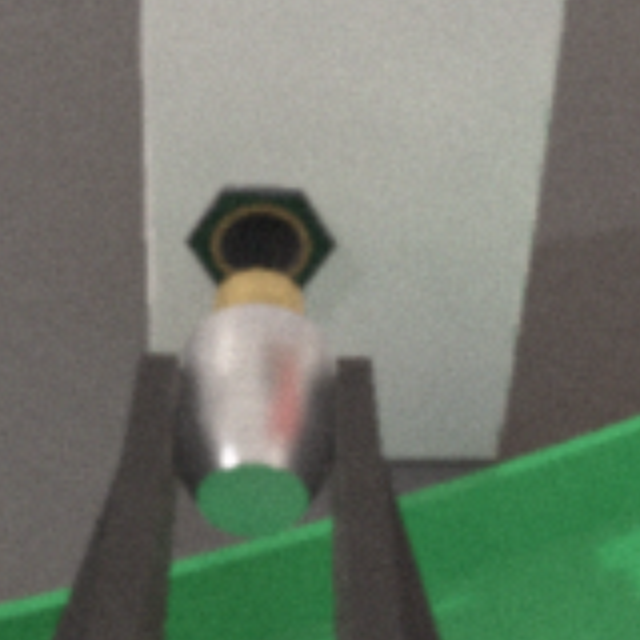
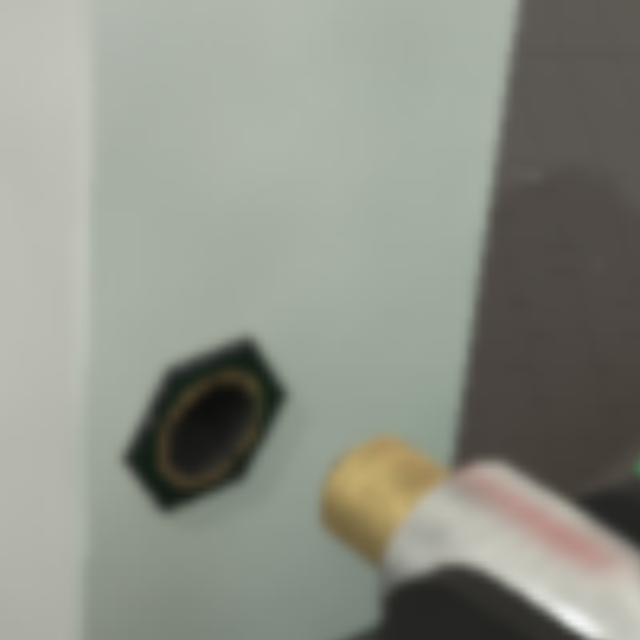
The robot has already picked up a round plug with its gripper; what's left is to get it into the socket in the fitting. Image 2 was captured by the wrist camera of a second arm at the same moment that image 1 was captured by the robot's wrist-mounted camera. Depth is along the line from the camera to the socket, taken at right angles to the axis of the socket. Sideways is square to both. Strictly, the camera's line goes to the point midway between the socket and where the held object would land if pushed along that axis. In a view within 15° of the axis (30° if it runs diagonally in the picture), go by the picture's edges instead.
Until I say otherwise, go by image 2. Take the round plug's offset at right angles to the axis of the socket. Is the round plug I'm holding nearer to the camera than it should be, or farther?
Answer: It's nearer than it should be.
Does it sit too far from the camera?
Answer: No.
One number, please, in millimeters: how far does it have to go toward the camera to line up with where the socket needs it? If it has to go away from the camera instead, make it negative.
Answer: -4.8 mm
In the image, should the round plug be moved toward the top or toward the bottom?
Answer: Bottom
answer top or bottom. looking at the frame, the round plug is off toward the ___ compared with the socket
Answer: top
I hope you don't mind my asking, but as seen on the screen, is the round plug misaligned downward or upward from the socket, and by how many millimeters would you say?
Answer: Upward, 4.7 mm
